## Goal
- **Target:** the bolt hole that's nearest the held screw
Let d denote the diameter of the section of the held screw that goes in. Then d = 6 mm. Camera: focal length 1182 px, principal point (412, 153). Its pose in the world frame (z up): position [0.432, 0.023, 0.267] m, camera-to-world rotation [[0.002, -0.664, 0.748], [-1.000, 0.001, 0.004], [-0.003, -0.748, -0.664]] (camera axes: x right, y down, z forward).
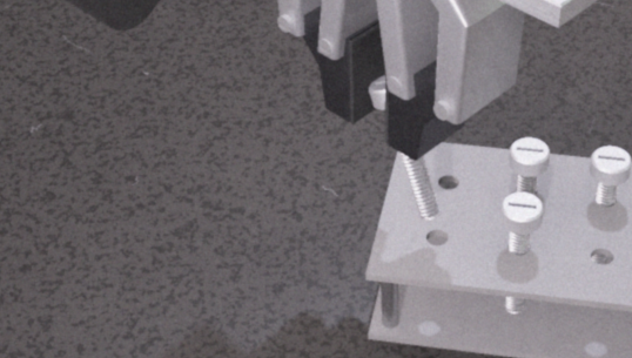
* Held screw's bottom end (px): (431, 215)
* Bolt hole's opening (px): (437, 237)
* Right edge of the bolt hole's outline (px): (448, 237)
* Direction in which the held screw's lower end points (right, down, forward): [0.27, 0.87, 0.42]
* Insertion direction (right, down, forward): [0.00, 0.75, 0.66]
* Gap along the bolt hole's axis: 1.05 cm
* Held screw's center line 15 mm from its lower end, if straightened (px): (431, 175)
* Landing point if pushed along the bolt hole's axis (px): (430, 241)

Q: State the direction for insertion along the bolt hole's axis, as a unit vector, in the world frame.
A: [0.00, 0.00, -1.00]

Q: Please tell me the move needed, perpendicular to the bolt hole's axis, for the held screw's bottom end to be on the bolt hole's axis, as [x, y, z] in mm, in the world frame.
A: [1.7, -1.8, 0.0]

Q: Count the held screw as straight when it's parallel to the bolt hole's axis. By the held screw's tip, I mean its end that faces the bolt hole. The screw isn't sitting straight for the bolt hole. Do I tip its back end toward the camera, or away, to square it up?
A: Toward

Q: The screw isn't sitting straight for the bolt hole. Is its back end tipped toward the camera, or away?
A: Away

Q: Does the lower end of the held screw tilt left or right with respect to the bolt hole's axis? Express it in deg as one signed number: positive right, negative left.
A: 16

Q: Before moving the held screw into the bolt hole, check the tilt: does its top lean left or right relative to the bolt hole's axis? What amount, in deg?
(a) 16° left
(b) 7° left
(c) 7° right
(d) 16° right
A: a

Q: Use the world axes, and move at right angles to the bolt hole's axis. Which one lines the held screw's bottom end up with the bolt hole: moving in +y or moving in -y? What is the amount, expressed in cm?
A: -y, 0.18 cm

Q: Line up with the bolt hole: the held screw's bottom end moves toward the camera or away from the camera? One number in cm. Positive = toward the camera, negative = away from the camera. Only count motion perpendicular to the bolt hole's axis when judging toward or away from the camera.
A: -0.17

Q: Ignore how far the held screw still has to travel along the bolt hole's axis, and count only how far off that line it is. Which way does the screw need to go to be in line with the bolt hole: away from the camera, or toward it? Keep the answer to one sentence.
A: It needs to go away from the camera.
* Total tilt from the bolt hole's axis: 22°
